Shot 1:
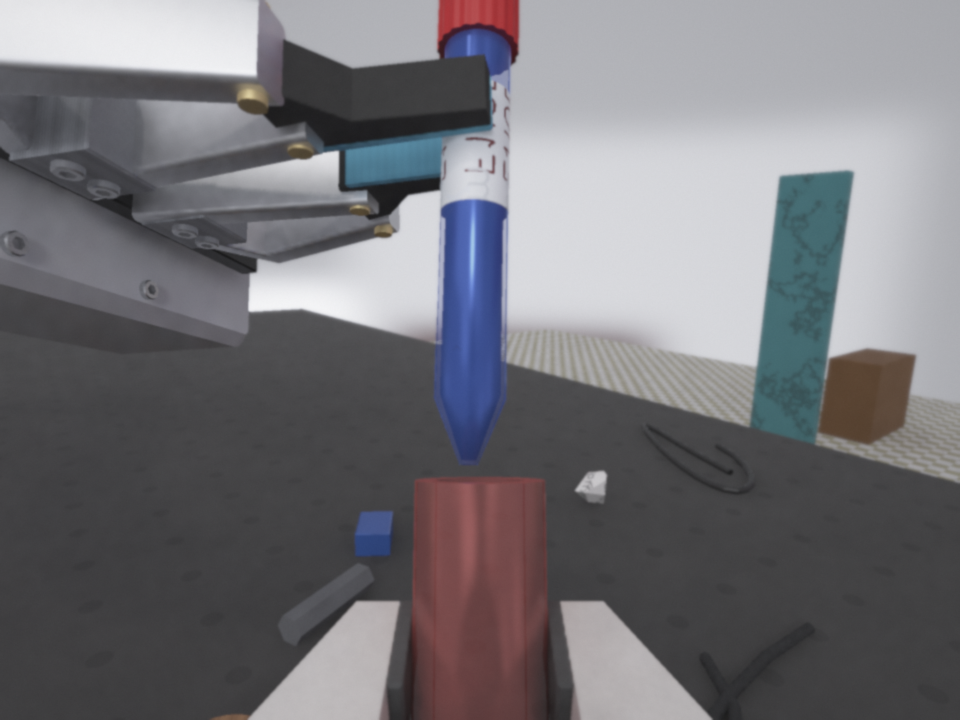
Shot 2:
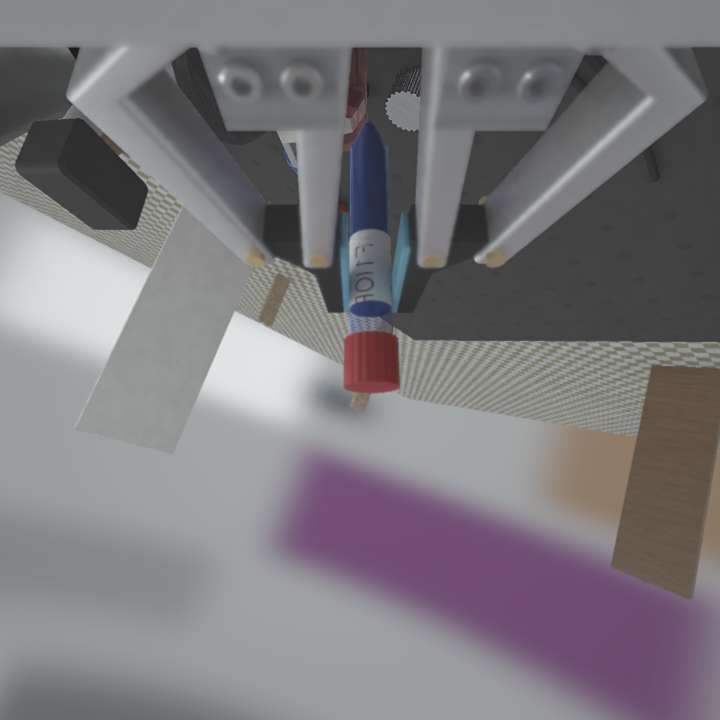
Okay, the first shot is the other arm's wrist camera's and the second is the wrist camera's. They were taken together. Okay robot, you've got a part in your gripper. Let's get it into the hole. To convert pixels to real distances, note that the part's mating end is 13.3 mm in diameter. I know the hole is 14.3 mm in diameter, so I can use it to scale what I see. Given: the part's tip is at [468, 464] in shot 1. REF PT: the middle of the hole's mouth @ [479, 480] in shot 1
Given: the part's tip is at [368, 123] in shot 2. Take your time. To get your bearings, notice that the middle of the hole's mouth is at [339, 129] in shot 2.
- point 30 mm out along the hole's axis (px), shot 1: [479, 299]
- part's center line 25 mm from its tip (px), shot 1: [471, 329]
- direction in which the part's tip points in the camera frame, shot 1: [-0.02, 0.99, -0.14]
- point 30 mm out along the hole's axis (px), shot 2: [339, 196]
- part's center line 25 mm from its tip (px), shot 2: [369, 182]
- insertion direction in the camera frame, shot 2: [-0.01, -0.96, 0.29]
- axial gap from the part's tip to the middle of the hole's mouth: 2.2 mm
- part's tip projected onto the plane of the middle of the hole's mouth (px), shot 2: [368, 119]
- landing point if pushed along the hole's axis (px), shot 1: [468, 476]

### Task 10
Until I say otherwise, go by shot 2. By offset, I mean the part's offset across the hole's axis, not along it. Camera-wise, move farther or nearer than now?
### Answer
Farther

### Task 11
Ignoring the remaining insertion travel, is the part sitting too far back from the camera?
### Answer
No.

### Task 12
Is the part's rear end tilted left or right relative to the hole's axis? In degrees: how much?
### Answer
1° left

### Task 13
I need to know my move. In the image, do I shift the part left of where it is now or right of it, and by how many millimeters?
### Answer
Left of it, 10.8 mm

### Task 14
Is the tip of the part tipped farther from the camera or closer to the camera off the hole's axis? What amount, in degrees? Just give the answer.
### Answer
1° closer

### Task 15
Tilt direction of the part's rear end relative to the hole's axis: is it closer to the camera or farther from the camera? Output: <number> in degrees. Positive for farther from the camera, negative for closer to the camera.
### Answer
1

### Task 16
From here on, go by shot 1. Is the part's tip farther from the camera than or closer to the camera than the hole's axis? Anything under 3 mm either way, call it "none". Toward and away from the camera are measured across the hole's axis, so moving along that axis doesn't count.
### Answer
farther

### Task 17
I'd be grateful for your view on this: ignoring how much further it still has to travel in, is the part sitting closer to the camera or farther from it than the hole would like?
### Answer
farther
